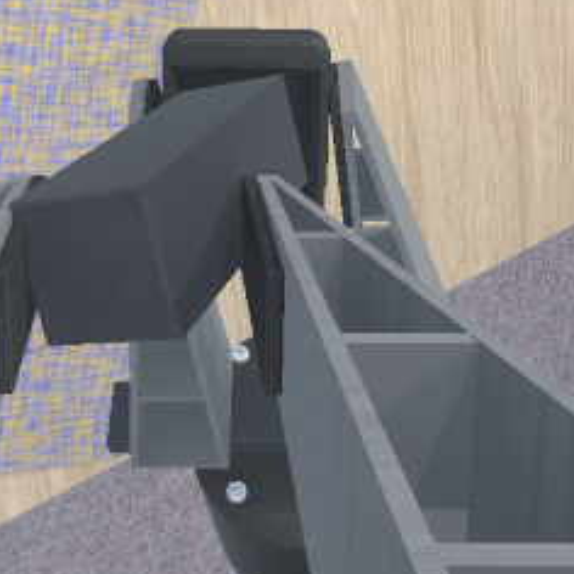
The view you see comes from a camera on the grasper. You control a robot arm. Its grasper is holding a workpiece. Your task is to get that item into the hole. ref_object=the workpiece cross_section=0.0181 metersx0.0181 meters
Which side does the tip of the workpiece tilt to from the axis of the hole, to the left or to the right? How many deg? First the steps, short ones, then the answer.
Tip at [244, 134]
50 mm back along its center line: [115, 249]
If it were straight, that would be at [239, 254]
The difference has a component of 125.2 px to the left
At about 8.44 px/mm, that's 125.2 / 8.44 = 14.8 mm
Its rear end leans asin(14.8 / 50) = 17° that way, so its tip points to the right
Answer: right, 17°

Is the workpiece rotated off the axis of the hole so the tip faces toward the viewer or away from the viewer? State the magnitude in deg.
toward, 2°

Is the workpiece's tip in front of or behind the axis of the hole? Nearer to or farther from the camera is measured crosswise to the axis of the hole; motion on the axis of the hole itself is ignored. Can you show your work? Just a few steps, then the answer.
Tip at [244, 134], hole at [243, 140]
Gap along the axis ≈ 3.9 mm
Pushed straight in, it lands at [244, 128]
Its miss has a component of 12.1 px toward the viewer
Scale that way ≈ 5.67 px/mm
Offset = 12.1 / 5.67 = 2.1 mm
Answer: in front

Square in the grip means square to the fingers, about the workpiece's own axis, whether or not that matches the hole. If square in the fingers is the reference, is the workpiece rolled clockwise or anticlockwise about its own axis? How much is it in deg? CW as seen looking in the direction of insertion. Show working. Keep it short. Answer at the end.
Across its tip, its midline runs from [232, 85] to [256, 183]
Square in the fingers, that would run from [245, 84] to [243, 183]
So it's rolled about 15° anticlockwise
Answer: anticlockwise, 15°

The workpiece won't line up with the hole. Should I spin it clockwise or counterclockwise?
Spin it 15° clockwise.

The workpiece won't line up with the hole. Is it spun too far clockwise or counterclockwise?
It's spun 15° too far counterclockwise.

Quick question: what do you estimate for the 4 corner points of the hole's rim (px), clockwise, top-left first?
[177, 74], [313, 76], [309, 206], [176, 201]
